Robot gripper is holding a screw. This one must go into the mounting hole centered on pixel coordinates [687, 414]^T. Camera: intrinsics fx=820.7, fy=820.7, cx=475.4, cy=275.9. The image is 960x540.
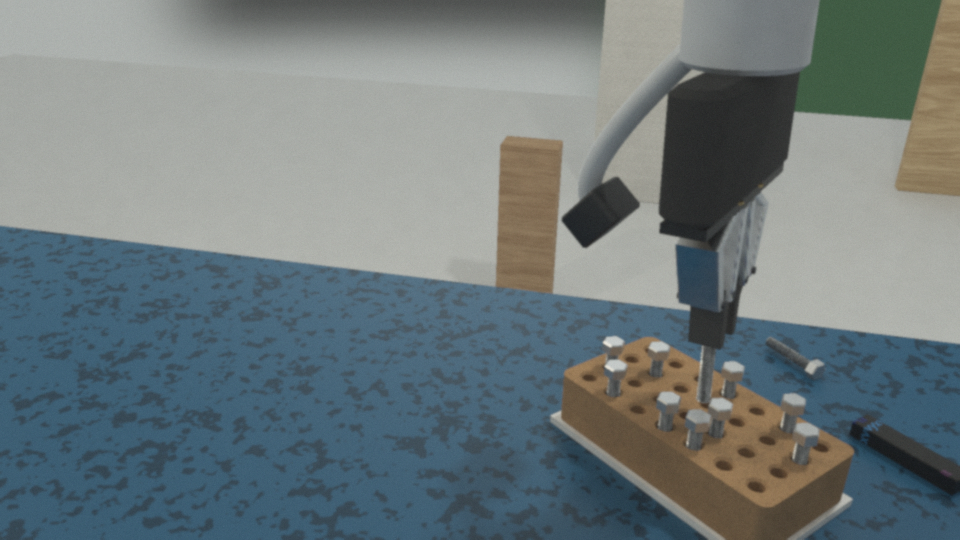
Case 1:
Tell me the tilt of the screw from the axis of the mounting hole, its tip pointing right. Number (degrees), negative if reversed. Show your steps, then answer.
Tip at (703, 400)
30 mm back along its center line: (708, 355)
If it were straight, that would be at (710, 356)
The difference has a component of 2.4 px left
At about 1.83 px/mm, that's 2.4 / 1.83 = 1.3 mm
Its upper end leans asin(1.3 / 30) = 2° that way, so its tip points right
Final answer: 2
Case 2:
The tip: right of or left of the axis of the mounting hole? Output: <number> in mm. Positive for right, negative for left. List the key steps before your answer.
Tip at (703, 400), mounting hole at (687, 414)
Gap along the axis ≈ 13.6 mm
Pushed straight in, it lands at (700, 419)
Its miss has a component of 13.3 px right
Scale that way ≈ 1.75 px/mm
Offset = 13.3 / 1.75 = 7.6 mm
Final answer: 7.6
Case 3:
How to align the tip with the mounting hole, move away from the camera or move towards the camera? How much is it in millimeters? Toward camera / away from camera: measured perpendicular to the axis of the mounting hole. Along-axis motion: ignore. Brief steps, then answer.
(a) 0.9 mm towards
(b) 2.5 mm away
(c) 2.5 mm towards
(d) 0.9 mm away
Tip at (703, 400), mounting hole at (687, 414)
Gap along the axis ≈ 13.6 mm
Pushed straight in, it lands at (700, 419)
Its miss has a component of 2.4 px towards the camera
Scale that way ≈ 0.95 px/mm
Offset = 2.4 / 0.95 = 2.5 mm
Final answer: b
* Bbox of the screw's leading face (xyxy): [696, 396, 710, 403]
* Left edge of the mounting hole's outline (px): (679, 412)
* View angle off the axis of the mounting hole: 56°
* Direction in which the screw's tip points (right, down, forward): [0.01, 0.92, 0.40]
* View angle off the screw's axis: 59°
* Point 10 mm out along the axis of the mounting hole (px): (689, 400)
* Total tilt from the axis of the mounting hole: 3°
